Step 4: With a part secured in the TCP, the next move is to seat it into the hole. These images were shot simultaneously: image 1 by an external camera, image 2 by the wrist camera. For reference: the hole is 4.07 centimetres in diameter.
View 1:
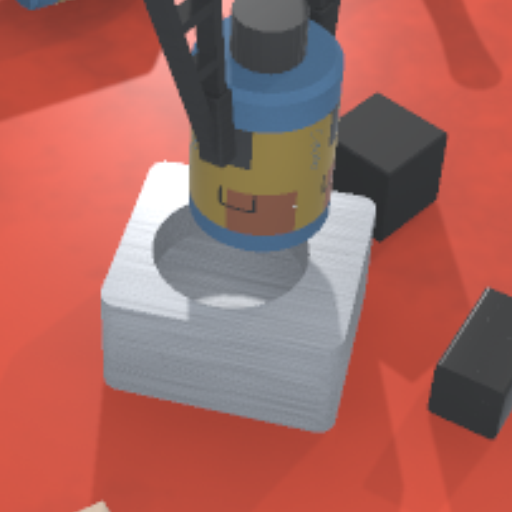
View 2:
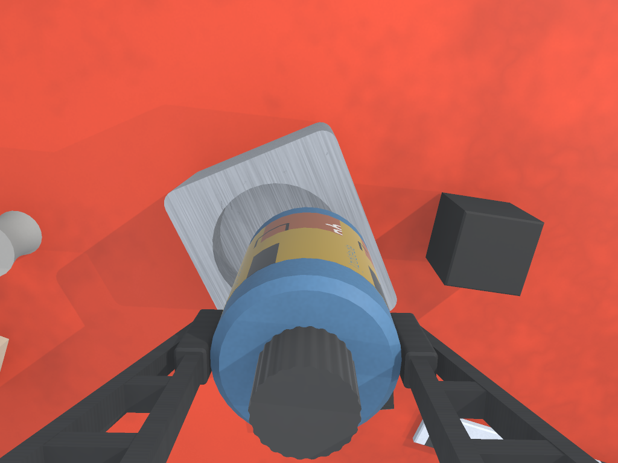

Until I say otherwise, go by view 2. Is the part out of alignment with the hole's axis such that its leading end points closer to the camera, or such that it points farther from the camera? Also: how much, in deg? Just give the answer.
0°

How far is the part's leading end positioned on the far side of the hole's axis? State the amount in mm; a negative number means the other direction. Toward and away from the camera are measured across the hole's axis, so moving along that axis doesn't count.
0.9

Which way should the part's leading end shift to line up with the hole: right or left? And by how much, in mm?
9.4 mm left
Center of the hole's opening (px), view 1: (230, 249)
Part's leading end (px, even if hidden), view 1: (258, 207)
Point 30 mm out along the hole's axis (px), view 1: (234, 163)
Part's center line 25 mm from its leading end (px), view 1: (263, 133)
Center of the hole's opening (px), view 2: (278, 247)
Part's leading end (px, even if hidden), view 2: (307, 264)
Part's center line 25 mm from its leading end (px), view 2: (306, 304)
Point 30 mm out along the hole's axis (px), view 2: (269, 289)
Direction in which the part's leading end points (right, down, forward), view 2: [0.00, -0.31, 0.95]
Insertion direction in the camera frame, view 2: [0.00, -0.31, 0.95]
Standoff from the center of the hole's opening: 9.2 mm
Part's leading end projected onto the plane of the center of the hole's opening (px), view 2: (307, 253)
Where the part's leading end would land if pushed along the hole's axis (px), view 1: (257, 232)
